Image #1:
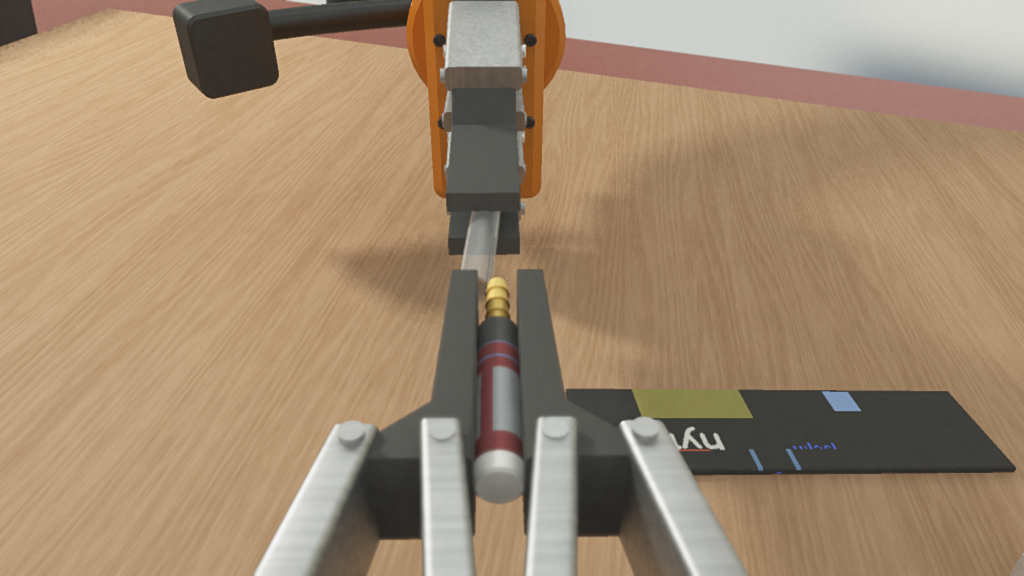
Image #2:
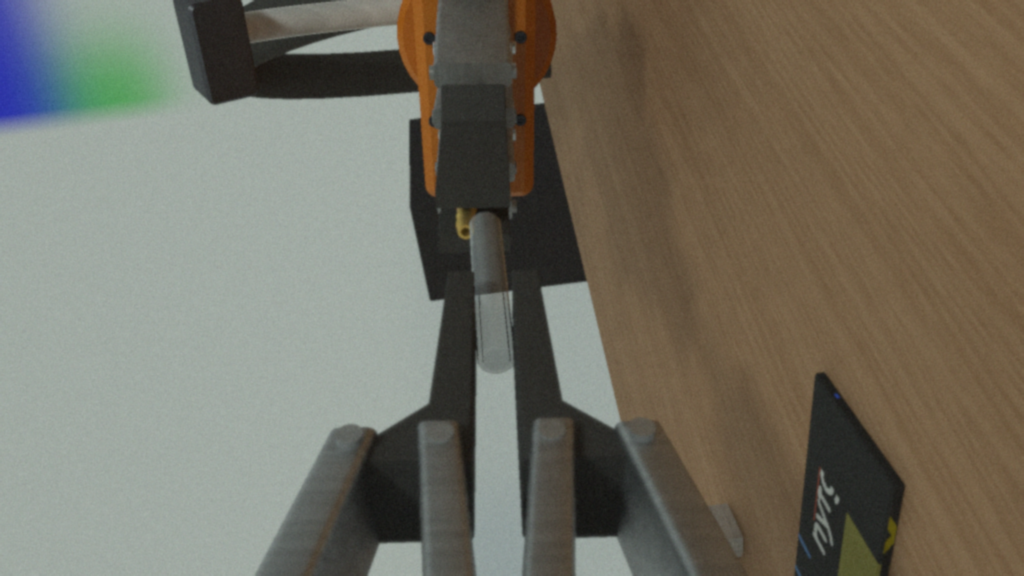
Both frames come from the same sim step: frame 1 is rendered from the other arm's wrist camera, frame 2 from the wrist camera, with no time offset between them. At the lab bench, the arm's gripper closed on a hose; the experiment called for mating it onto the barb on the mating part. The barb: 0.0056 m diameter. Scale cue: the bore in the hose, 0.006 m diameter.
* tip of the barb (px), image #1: (497, 285)
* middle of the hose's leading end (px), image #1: (474, 290)
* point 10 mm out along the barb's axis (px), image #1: (497, 262)
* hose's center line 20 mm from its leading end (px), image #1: (480, 250)
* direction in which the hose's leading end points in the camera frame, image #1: [-0.04, 0.53, -0.85]
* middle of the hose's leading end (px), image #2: (485, 224)
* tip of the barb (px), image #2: (465, 232)
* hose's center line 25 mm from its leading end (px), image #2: (489, 281)
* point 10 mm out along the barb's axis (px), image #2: (465, 251)
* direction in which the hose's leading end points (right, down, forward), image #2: [-0.07, -0.61, 0.79]
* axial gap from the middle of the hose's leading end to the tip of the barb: 6.0 mm
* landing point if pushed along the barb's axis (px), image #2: (485, 213)
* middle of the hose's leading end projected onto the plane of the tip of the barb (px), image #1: (473, 304)
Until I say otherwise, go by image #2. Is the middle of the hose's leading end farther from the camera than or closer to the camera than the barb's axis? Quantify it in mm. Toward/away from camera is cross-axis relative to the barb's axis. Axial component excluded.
5.9 mm closer
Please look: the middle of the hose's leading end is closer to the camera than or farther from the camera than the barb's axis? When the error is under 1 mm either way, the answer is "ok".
closer
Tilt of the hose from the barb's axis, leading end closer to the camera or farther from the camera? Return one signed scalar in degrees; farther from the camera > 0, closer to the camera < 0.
-3
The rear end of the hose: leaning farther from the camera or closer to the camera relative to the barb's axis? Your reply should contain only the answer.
farther
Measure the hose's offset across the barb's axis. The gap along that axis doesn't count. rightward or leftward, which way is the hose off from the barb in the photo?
rightward
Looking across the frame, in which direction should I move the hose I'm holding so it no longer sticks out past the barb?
To the left.
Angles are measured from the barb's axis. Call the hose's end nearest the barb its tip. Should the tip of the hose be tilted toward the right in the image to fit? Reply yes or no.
yes
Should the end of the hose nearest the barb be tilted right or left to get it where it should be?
right
